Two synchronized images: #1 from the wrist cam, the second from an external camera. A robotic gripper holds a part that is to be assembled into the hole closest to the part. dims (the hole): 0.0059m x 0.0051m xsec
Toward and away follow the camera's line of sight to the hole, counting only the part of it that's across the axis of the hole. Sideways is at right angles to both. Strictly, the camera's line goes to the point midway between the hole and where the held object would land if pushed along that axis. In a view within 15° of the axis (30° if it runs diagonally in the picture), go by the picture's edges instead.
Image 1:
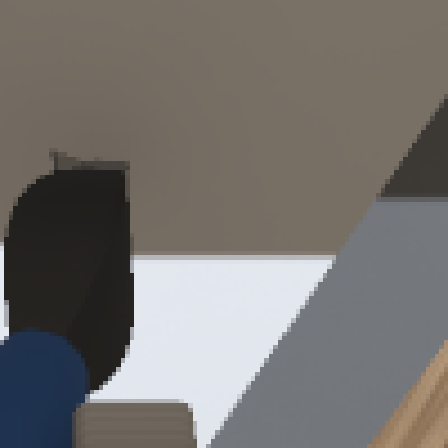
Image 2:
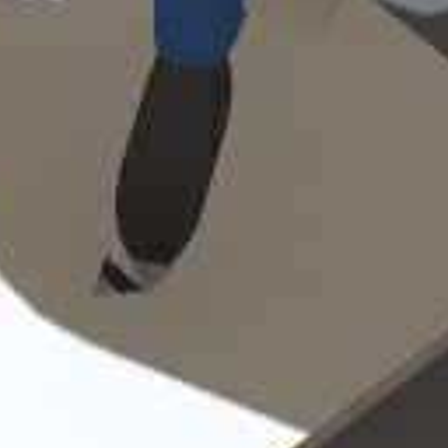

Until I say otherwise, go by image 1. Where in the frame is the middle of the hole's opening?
[73, 175]
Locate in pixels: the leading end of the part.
[109, 168]
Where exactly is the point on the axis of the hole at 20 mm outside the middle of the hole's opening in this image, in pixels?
[81, 303]
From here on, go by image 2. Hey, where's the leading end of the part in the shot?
[148, 282]
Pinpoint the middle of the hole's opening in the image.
[114, 281]
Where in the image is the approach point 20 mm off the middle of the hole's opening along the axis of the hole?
[170, 175]
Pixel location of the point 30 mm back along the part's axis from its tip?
[185, 83]
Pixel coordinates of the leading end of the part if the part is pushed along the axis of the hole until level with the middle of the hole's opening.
[146, 285]
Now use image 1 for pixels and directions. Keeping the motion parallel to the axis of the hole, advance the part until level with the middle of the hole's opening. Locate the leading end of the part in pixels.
[109, 165]
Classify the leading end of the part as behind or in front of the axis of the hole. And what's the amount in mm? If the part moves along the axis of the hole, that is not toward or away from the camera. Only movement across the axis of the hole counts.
In front, 0.9 mm
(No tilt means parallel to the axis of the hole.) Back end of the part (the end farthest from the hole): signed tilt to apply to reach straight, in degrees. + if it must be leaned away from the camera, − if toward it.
7°
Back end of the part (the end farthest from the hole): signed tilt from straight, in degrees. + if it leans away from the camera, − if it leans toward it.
-7°
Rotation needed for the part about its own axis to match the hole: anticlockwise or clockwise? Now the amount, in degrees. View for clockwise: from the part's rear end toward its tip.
Clockwise, 30°
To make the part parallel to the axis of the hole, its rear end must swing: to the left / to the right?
Right
